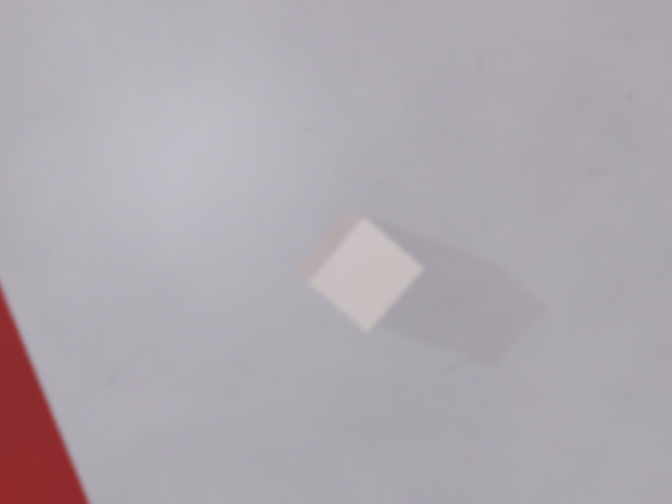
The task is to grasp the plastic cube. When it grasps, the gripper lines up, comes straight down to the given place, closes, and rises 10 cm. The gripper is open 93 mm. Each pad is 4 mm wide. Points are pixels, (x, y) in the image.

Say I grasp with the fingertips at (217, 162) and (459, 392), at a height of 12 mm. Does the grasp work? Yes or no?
Yes
